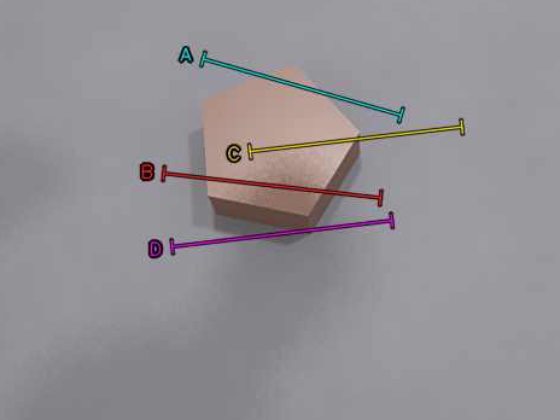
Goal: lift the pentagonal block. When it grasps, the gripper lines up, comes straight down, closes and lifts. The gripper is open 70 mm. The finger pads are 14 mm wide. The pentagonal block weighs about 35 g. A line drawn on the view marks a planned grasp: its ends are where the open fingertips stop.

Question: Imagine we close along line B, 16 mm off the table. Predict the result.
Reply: It's held firmly, and lifts cleanly.
